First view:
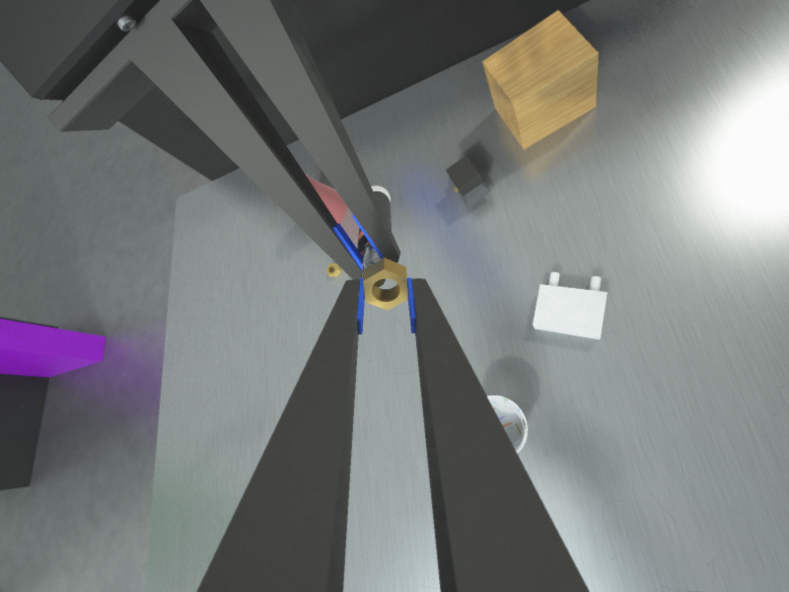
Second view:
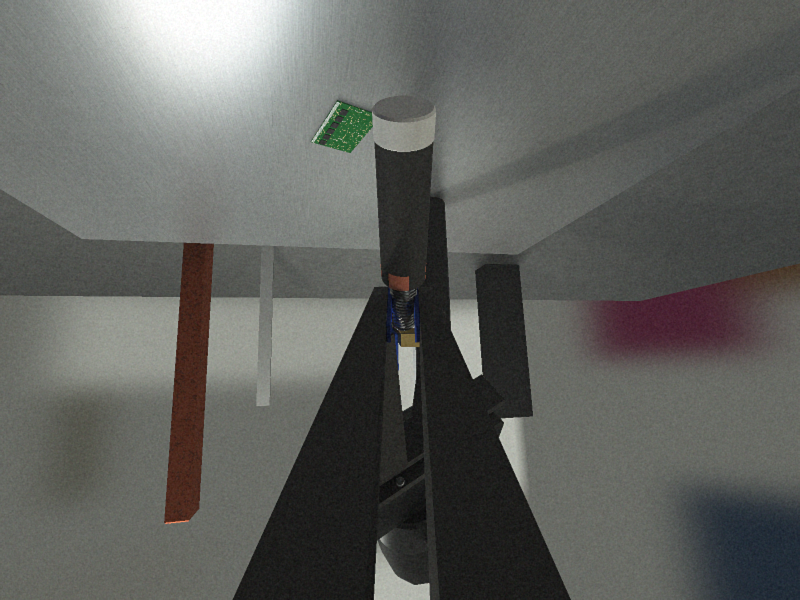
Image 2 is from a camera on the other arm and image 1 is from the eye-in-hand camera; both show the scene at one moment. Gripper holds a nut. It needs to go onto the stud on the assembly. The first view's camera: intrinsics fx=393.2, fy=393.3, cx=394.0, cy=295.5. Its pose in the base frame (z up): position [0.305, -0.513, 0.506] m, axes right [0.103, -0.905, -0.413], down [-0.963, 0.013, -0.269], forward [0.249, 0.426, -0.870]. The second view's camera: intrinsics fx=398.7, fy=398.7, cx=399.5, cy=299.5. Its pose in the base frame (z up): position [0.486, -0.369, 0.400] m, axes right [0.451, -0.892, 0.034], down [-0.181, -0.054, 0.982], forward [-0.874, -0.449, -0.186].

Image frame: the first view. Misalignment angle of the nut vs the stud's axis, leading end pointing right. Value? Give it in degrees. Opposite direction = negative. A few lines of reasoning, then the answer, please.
Leading end at [385, 278]
10 mm back along its center line: [386, 292]
If it were straight, that would be at [386, 292]
The difference has a component of 0.0 px left
At about 2.73 px/mm, that's 0.0 / 2.73 = 0.0 mm
Its tail end leans asin(0.0 / 10) = 0° that way
Answer: 0
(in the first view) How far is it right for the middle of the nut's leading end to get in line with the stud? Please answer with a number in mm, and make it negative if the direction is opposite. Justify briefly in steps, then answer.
Leading end at [385, 278], stud at [374, 278]
Gap along the axis ≈ 0.1 mm
Pushed straight on, it lands at [385, 277]
Its miss has a component of 11.5 px right
Scale that way ≈ 2.59 px/mm
Offset = 11.5 / 2.59 = 4.4 mm
Answer: -4.4
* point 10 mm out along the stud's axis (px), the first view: [373, 293]
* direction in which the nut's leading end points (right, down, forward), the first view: [-0.03, -0.58, 0.82]
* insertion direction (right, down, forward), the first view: [-0.03, -0.58, 0.82]
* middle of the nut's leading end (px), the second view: [412, 317]
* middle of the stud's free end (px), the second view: [403, 321]
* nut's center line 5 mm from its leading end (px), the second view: [412, 325]
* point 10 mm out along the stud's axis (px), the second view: [403, 337]
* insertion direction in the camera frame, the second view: [0.00, -0.69, -0.72]
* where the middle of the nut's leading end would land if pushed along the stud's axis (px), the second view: [412, 317]
